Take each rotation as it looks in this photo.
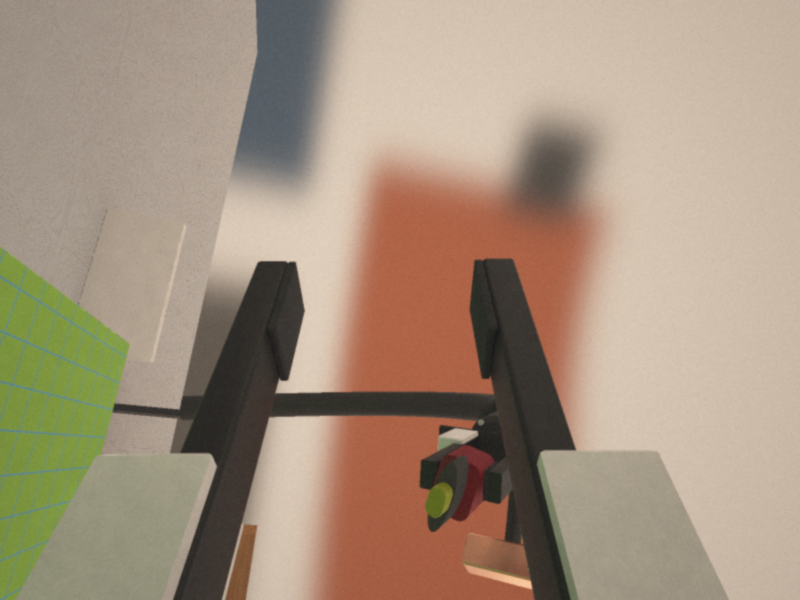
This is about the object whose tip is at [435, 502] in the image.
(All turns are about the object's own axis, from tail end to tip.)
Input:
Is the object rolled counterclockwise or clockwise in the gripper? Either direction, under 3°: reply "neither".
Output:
clockwise
